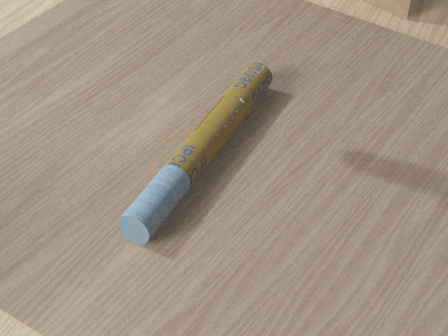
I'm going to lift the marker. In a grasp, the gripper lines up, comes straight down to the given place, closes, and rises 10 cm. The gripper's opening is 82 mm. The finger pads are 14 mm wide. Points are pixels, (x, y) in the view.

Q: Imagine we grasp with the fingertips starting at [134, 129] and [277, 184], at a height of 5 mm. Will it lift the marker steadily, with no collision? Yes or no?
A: Yes
